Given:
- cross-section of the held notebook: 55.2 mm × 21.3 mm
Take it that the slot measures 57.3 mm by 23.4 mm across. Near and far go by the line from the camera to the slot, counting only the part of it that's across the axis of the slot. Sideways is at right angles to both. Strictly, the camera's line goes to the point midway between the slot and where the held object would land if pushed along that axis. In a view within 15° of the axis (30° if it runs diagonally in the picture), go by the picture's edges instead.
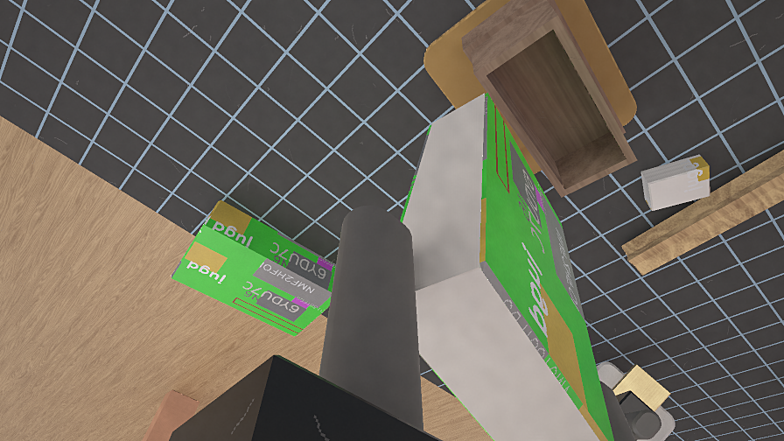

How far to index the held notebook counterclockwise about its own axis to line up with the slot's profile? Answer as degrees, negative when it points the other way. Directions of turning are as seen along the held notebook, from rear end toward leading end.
+4.1
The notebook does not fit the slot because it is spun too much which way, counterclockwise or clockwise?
clockwise
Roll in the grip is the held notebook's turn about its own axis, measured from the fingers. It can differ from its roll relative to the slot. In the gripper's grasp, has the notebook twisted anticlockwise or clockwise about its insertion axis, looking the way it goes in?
Clockwise
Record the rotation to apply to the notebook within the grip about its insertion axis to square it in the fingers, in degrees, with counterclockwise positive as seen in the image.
+10.2°
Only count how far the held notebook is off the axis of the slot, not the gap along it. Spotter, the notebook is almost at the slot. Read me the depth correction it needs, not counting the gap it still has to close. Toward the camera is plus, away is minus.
+4.9 mm
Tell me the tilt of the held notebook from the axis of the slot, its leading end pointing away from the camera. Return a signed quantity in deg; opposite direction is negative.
+8.2
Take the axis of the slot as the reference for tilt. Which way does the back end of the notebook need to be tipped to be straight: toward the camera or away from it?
The back end needs to be tipped away from the camera.
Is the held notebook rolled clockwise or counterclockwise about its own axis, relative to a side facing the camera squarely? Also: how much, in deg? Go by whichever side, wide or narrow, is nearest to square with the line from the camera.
25.5 deg counterclockwise
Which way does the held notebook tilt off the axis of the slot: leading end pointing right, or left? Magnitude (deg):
2.6 deg right
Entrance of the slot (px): (559, 119)
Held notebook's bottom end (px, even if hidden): (497, 175)
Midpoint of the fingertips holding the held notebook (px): (499, 322)
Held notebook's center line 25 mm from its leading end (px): (499, 214)
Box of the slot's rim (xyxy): [486, 29, 626, 189]
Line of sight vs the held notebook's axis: 27.6 deg
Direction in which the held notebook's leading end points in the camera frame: [0.19, -0.55, 0.81]
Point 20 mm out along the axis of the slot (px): (573, 149)
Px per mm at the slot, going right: 3.2
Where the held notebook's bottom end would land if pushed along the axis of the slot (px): (494, 153)
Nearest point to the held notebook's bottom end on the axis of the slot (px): (569, 140)
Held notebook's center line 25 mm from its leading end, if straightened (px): (506, 222)
